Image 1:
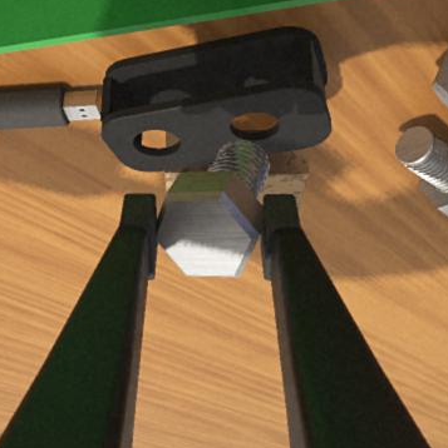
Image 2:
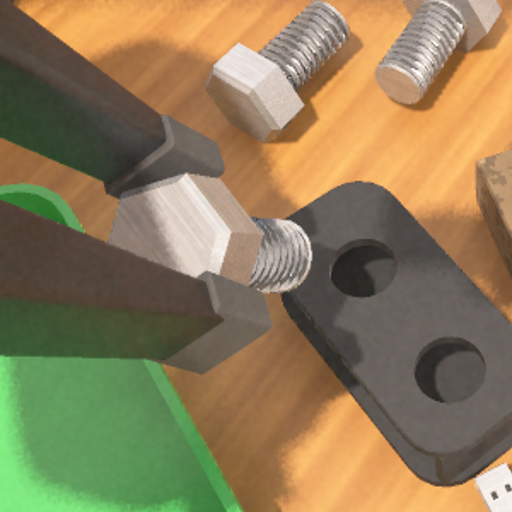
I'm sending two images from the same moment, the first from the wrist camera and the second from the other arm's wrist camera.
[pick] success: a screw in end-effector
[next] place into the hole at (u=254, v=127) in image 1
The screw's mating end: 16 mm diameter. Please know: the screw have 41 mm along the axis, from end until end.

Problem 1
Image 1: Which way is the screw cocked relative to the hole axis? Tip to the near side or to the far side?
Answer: Far side

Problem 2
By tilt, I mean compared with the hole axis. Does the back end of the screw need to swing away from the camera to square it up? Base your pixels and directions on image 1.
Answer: Yes

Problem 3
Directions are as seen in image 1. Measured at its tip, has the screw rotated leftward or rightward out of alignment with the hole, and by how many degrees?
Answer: Rightward, 14.6°

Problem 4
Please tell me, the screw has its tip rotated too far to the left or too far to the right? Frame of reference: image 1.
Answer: Too far to the right.

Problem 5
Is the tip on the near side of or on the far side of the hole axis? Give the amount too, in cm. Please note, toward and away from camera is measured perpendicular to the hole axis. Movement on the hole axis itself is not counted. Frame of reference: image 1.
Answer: 1.77 cm to the near side

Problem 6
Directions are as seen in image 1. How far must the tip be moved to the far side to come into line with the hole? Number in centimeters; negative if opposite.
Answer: 1.77

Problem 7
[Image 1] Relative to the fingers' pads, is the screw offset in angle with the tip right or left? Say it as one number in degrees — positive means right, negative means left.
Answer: 16.9
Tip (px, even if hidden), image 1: (243, 163)
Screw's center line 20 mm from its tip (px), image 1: (225, 196)
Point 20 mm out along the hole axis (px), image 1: (256, 180)
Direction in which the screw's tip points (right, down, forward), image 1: [0.29, -0.53, 0.80]
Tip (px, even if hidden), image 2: (282, 256)
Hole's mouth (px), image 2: (363, 267)
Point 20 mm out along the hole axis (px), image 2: (354, 223)
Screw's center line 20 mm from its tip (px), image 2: (227, 253)
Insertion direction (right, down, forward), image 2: [0.00, 0.54, 0.84]
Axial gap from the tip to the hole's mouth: 2.41 cm
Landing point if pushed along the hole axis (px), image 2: (298, 308)
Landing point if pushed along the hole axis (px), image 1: (242, 94)
